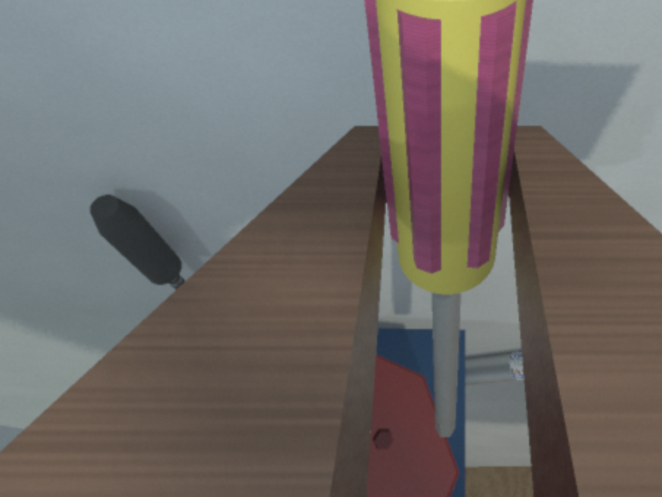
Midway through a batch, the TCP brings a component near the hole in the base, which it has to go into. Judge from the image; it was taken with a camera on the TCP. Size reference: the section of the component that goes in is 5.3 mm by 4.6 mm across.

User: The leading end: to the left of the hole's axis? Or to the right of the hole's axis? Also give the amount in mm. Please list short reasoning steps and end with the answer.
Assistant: Leading end at (445, 428), hole at (382, 438)
Gap along the axis ≈ 17.7 mm
Pushed straight in, it lands at (444, 437)
Its miss has a component of 62.0 px to the right
Scale that way ≈ 3.39 px/mm
Offset = 62.0 / 3.39 = 18.3 mm
Answer: right, 18.3 mm
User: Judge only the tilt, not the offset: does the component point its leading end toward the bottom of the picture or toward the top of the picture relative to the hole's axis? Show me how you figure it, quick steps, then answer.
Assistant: Leading end at (445, 428)
50 mm back along its center line: (445, 346)
If it were straight, that would be at (446, 391)
The difference has a component of 45.8 px toward the top of the picture
At about 5.04 px/mm, that's 45.8 / 5.04 = 9.1 mm
Its back end leans asin(9.1 / 50) = 10° that way, so its leading end points toward the bottom of the picture
Answer: down
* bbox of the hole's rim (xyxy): [373, 429, 392, 448]
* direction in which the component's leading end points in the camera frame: [0.00, 0.66, 0.75]
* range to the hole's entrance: 19.6 cm
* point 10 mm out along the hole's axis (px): (379, 433)
